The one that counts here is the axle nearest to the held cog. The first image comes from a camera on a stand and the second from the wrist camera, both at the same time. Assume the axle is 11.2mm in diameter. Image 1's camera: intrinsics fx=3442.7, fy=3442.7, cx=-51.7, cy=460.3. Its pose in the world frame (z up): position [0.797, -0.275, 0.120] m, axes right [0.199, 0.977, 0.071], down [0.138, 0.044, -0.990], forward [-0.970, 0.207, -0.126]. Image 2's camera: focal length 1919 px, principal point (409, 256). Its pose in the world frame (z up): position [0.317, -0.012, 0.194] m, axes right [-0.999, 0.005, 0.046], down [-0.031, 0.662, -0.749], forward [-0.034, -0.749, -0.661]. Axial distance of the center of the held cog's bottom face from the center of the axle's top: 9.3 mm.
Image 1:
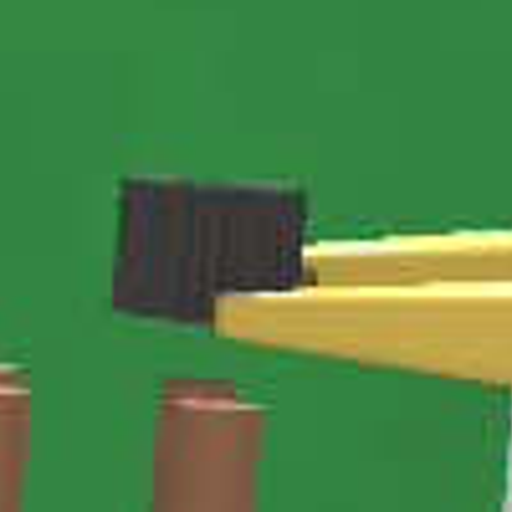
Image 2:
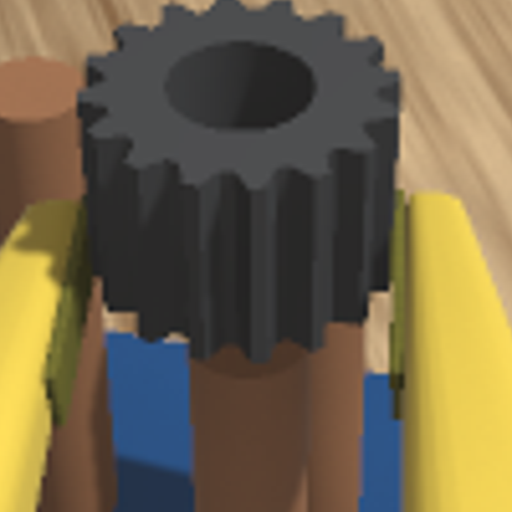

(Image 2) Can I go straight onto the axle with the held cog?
Yes. It's lined up and straight, so slide it straight on.
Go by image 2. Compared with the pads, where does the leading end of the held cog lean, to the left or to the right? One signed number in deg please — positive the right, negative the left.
-4
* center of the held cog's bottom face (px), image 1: (203, 316)
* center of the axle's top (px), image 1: (198, 380)
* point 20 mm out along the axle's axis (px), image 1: (209, 240)
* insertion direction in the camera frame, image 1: [-0.07, 0.99, 0.13]
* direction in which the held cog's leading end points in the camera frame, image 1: [-0.07, 0.99, 0.13]
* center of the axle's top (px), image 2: (248, 335)
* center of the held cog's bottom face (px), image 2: (243, 258)
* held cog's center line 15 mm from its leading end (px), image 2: (241, 122)
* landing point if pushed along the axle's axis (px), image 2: (244, 334)
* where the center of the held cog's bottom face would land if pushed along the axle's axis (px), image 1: (198, 381)
